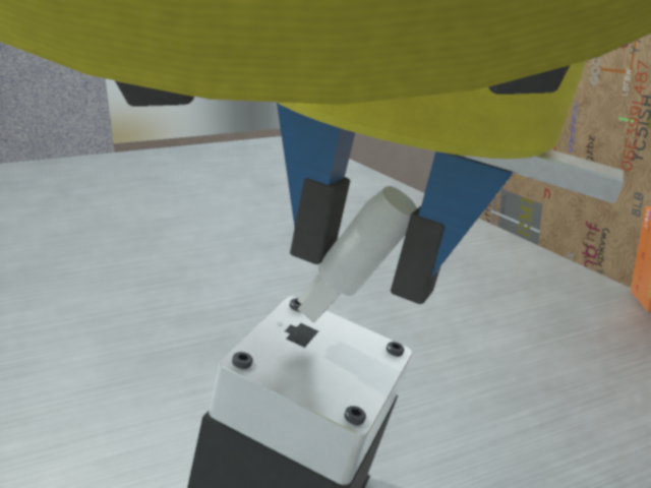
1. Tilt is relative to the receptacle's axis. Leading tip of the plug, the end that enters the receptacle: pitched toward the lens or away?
Away
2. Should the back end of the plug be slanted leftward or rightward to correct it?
It should be slanted leftward.
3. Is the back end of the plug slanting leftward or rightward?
It slants rightward.
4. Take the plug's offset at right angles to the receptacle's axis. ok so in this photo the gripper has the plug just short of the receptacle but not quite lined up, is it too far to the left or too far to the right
too far to the right
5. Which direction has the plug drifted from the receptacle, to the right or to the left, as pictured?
It has drifted to the right.
